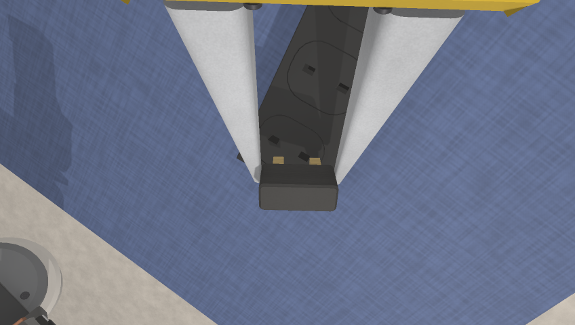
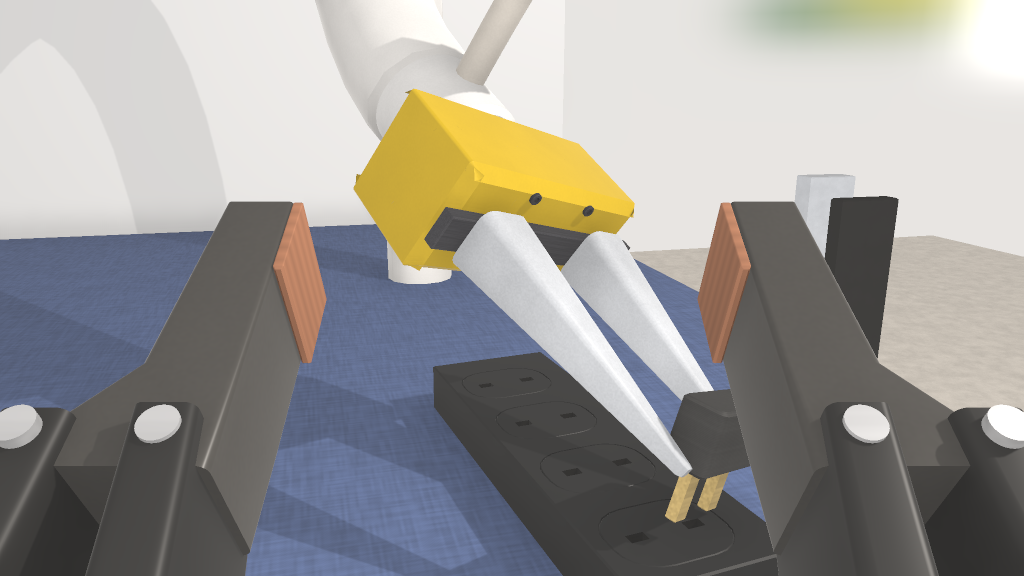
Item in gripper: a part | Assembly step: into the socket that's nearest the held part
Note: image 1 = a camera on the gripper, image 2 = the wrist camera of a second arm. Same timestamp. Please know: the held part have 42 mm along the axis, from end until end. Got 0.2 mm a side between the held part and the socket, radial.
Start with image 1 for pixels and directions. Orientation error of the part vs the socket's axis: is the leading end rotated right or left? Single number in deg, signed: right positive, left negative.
-14
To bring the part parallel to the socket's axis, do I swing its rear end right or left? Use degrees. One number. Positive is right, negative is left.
-14
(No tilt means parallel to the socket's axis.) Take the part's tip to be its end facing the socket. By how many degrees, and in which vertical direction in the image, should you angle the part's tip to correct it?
10° down
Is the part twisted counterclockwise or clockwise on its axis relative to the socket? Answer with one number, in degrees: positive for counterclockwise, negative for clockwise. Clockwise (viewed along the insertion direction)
24
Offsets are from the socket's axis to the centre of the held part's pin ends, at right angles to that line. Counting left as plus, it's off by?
-6.3 mm
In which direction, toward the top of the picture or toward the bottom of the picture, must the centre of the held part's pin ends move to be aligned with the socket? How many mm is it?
5.5 mm up
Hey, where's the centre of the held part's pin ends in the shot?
(296, 159)
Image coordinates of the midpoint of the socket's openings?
(288, 147)
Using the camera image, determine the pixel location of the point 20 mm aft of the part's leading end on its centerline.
(297, 176)
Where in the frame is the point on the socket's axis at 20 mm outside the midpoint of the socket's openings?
(280, 157)
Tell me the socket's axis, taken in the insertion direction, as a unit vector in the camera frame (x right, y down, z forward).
[0.24, -0.32, 0.92]
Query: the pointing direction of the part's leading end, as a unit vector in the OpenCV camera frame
[0.00, -0.48, 0.88]
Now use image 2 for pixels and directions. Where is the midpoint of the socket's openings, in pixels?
(665, 530)
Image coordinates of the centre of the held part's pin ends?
(690, 513)
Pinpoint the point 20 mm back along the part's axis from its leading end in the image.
(710, 459)
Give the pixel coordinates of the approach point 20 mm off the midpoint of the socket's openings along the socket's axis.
(669, 476)
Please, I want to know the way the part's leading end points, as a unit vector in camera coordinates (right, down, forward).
[-0.28, 0.94, 0.18]
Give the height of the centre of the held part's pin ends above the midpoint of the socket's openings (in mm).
5.8
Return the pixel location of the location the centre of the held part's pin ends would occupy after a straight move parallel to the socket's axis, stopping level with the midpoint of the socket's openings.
(689, 528)
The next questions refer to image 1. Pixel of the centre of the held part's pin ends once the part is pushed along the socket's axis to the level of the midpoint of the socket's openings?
(298, 156)
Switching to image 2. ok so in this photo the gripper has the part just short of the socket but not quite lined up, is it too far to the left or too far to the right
too far to the right
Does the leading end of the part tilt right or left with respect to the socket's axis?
Left
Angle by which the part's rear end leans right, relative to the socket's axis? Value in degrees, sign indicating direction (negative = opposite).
15
